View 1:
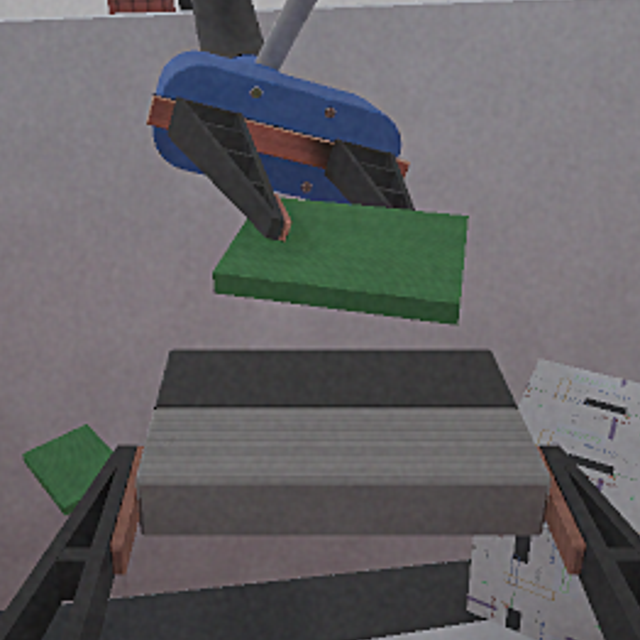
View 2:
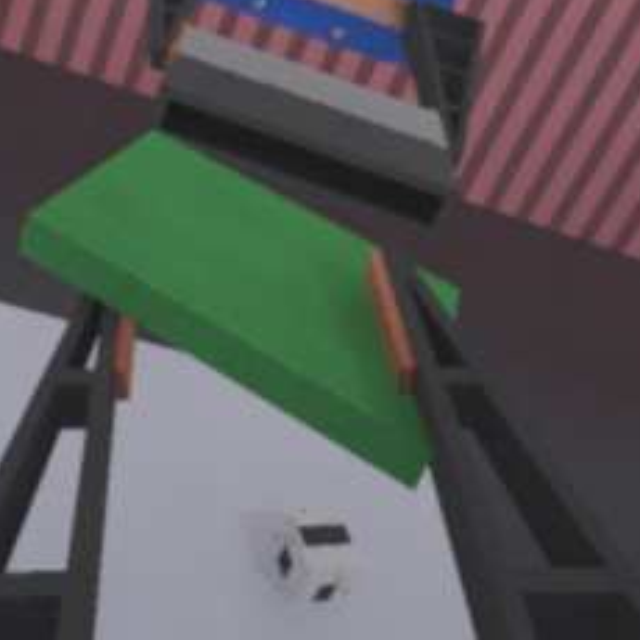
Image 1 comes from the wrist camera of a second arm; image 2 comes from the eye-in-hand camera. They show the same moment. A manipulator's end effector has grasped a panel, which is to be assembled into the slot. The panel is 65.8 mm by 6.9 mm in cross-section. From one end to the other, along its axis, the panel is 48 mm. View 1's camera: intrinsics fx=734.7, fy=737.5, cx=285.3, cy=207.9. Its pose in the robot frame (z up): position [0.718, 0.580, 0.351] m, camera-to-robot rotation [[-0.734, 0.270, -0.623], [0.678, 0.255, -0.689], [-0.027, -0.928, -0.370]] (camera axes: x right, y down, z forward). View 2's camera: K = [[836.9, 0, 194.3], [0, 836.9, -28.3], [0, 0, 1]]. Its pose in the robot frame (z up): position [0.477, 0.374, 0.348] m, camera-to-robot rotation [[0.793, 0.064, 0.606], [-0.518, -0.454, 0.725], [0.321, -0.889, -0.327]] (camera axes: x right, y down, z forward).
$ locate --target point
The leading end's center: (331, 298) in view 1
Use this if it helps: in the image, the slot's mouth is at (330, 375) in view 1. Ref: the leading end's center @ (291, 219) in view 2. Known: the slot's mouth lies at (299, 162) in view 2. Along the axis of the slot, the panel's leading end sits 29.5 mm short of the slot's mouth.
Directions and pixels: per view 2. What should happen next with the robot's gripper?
Tilt the panel's back end 12.7° to the right and 9.6° further from the camera, pivoting on its leading end. Move the panel 0.8 mm to the right and 4.0 mm further from the camera. Then push it straight in.
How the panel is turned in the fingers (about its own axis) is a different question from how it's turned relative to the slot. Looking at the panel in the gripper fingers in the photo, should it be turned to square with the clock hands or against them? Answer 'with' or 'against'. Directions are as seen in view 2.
against
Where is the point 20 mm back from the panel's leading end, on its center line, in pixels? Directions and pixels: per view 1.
(345, 259)
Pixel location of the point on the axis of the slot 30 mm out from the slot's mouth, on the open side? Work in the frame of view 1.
(323, 309)
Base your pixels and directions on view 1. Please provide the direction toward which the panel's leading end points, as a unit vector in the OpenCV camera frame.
[-0.26, 0.45, -0.85]
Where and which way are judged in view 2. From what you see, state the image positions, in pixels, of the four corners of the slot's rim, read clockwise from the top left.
(168, 98), (445, 198), (431, 227), (158, 128)
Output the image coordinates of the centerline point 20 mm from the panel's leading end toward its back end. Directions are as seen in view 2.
(262, 262)
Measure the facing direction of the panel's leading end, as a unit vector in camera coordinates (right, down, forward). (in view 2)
[0.36, -0.10, 0.93]
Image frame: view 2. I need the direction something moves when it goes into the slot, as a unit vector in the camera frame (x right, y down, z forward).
[0.16, -0.29, 0.95]
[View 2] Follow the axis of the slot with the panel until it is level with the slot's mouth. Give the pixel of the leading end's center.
(297, 147)
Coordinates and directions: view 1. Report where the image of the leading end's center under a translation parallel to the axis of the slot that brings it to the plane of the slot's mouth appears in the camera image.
(338, 362)
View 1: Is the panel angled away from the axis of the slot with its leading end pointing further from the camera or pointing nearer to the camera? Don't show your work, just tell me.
further
